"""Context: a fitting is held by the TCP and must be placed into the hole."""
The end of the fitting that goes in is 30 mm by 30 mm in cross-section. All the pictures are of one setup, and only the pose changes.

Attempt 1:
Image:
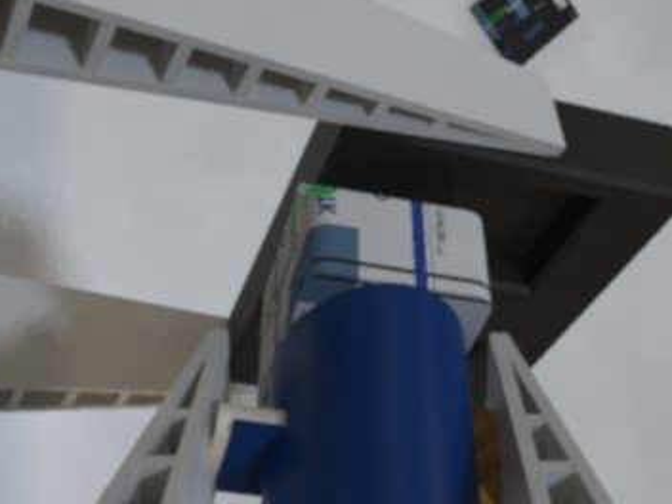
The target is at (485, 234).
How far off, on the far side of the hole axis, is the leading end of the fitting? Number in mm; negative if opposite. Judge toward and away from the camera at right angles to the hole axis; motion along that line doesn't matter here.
-5.8
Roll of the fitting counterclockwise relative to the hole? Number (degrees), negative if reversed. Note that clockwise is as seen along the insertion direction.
+3
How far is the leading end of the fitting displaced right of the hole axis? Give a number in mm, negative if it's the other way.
-21.7
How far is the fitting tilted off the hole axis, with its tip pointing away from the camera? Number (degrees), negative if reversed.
+6
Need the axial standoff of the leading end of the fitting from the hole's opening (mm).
6.3 mm

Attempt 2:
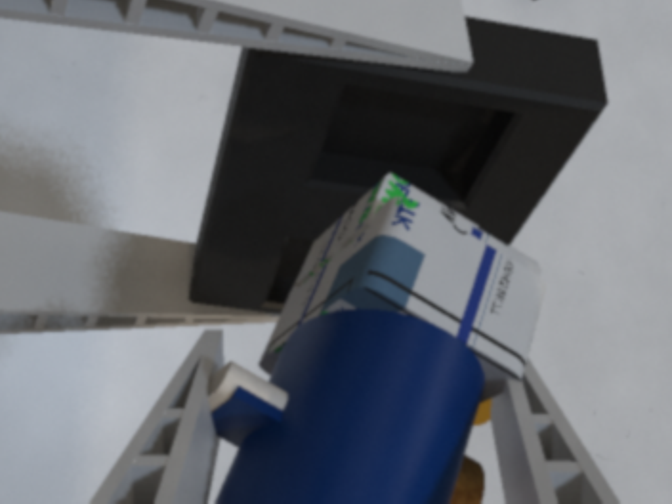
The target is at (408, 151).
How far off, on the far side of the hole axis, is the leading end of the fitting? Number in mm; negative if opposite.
-1.0
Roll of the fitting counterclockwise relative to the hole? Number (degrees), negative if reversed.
-12
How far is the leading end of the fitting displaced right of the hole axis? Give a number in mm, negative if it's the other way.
+2.6
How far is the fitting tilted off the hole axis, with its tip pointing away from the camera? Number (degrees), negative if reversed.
+3
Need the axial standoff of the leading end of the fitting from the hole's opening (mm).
21.0 mm

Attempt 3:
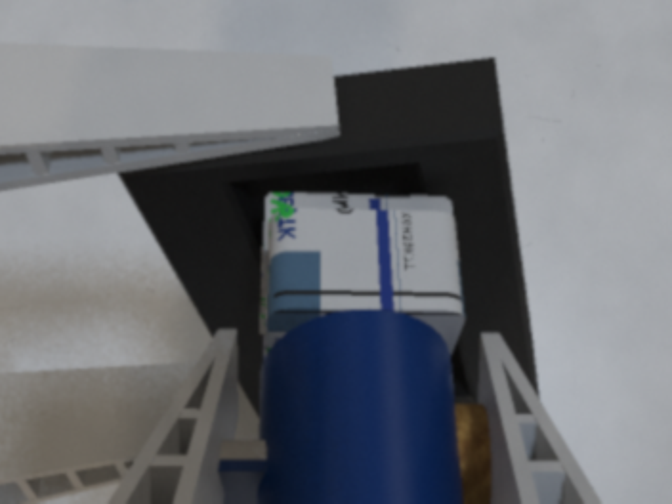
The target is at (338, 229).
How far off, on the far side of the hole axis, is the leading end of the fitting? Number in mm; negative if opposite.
-0.3
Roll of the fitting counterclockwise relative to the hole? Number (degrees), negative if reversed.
-16
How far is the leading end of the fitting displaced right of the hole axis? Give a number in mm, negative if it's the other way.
+2.1
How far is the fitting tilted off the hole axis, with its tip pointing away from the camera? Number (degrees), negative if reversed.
-4
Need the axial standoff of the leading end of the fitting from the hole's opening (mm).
1.9 mm

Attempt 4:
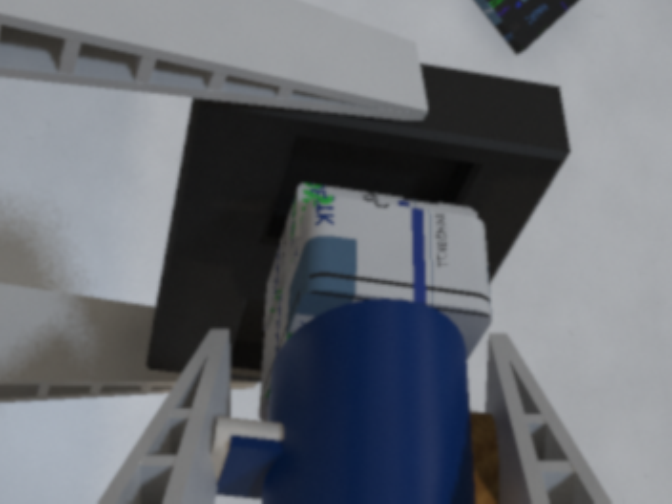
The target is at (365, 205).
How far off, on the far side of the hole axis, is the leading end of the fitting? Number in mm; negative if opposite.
+0.4
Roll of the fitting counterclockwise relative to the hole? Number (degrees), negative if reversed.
0
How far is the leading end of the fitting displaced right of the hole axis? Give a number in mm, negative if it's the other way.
+0.4
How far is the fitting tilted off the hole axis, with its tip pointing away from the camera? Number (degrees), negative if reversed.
0
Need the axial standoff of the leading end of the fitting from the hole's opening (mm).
7.5 mm

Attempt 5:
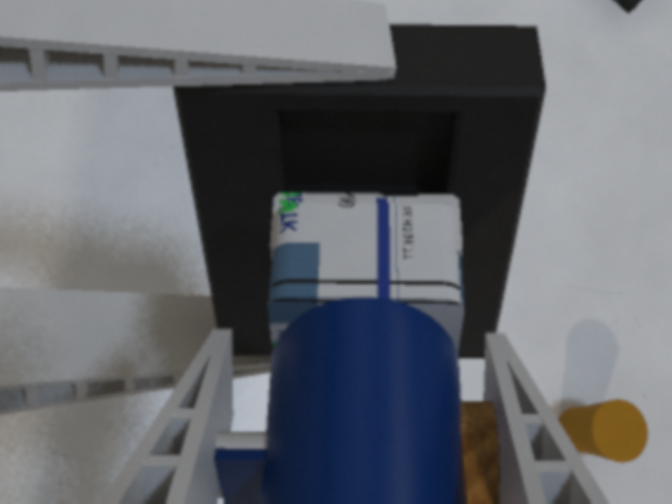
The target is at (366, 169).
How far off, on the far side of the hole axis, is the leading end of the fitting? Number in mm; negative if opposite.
0.0
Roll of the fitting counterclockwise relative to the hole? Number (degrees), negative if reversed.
0
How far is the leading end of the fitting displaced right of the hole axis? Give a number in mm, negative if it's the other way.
0.0
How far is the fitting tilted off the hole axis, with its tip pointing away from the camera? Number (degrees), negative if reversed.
0
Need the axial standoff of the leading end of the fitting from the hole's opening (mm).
15.9 mm

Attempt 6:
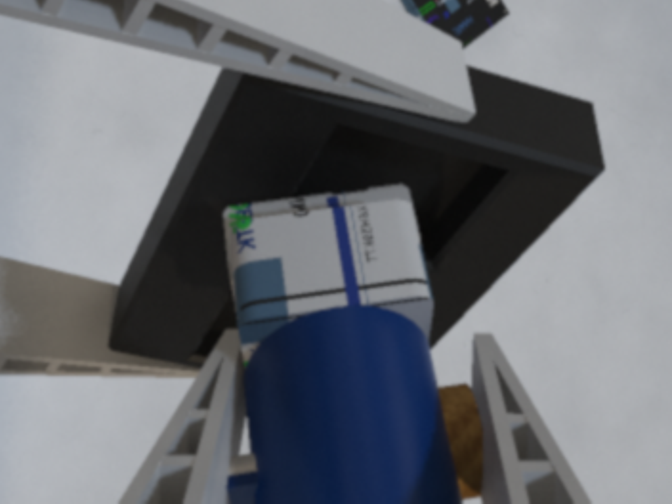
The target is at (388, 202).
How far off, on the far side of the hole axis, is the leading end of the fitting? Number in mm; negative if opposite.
+3.1
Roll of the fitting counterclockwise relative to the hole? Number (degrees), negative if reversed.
+22
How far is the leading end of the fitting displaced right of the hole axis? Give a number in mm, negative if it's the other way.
-12.1
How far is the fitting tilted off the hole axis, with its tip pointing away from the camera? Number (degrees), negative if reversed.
-4
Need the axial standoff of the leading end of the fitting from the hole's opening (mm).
5.8 mm

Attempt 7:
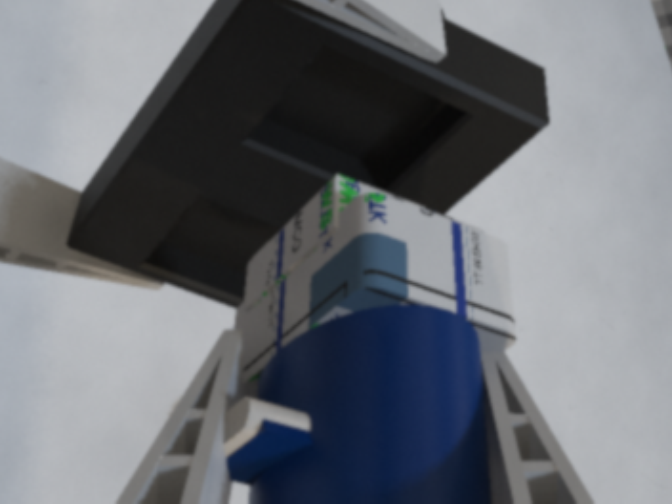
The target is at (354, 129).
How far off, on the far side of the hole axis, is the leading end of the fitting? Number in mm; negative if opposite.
-2.1
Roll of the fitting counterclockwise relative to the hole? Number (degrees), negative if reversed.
-1
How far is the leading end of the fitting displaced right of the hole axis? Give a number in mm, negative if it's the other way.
+3.5
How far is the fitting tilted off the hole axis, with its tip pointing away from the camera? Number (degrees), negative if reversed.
-2
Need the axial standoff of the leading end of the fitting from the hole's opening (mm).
27.4 mm
